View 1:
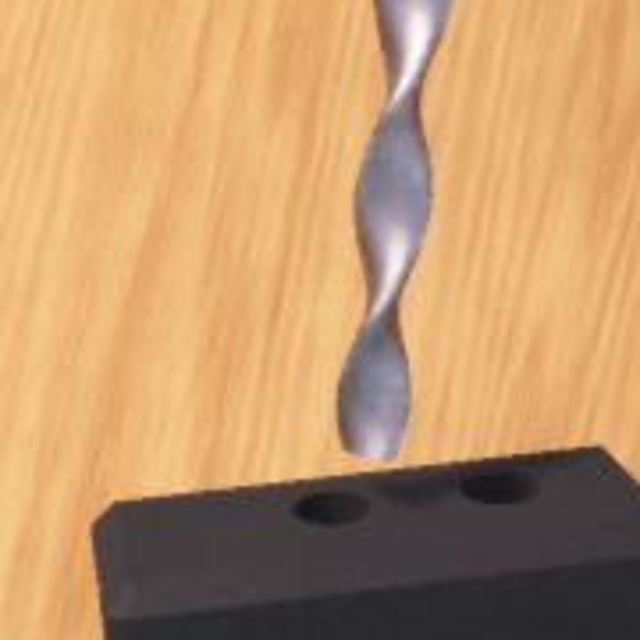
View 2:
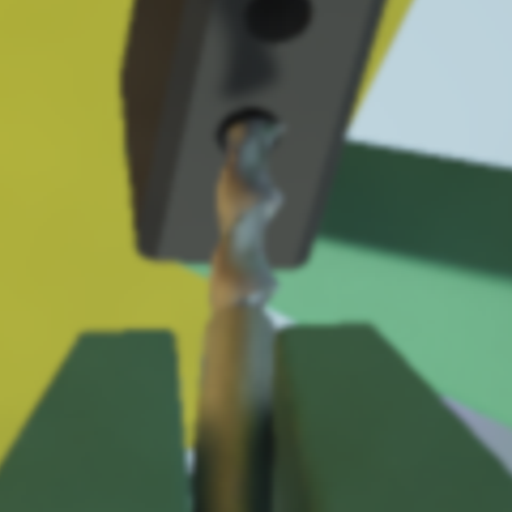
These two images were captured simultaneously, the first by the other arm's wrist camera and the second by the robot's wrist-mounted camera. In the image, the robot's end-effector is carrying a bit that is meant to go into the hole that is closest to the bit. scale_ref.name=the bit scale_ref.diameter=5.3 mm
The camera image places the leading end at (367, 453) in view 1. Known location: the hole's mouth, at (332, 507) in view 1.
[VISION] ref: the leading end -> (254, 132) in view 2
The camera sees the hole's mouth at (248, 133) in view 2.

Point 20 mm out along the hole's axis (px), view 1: (324, 223)
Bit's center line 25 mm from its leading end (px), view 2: (244, 281)
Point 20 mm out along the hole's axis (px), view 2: (275, 281)
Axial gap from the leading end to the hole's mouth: 4 mm
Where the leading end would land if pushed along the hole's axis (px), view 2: (249, 107)
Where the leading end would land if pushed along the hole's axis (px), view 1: (368, 501)
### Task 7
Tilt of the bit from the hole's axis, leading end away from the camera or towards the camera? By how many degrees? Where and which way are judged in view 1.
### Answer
Towards, 12°
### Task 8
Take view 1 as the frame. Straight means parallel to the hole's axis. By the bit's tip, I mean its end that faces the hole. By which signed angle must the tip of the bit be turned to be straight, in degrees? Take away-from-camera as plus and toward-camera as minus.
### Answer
+12°
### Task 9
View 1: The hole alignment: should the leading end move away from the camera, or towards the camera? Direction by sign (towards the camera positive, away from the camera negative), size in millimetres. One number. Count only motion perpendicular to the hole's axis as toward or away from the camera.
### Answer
1
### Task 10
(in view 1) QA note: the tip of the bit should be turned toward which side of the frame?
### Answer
Right
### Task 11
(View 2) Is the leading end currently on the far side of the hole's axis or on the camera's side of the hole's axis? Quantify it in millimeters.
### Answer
Camera's side, 3 mm
